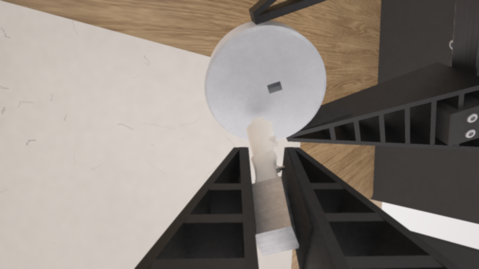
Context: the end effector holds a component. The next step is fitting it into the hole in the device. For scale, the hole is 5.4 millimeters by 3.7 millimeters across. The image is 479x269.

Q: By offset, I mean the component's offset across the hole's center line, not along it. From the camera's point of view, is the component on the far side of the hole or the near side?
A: The far side
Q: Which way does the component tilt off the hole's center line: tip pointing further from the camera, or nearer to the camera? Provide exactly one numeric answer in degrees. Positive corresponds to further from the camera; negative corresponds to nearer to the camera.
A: -3
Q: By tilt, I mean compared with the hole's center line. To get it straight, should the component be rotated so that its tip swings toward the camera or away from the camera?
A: Away from the camera
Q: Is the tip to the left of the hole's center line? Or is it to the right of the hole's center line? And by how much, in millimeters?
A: Left, 10 mm
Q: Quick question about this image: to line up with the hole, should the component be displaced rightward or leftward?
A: It should be displaced rightward.
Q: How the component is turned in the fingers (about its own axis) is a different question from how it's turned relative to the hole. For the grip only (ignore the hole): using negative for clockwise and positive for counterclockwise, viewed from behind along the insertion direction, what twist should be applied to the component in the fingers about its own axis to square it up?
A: -20°
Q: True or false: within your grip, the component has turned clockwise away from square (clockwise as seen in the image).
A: False
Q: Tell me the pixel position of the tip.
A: [258, 120]
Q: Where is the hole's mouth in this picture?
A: [274, 87]
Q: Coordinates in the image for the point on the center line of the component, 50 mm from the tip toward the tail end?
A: [273, 222]
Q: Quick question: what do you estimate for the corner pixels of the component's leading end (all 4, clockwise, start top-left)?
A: [251, 119], [262, 115], [265, 122], [253, 125]
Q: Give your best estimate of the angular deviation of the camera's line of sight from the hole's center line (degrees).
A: 21°
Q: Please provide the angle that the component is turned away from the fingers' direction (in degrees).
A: 4°
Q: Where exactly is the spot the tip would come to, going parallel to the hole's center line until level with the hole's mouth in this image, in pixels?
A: [257, 115]
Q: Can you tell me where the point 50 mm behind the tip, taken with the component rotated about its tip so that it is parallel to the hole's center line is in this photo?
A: [275, 212]
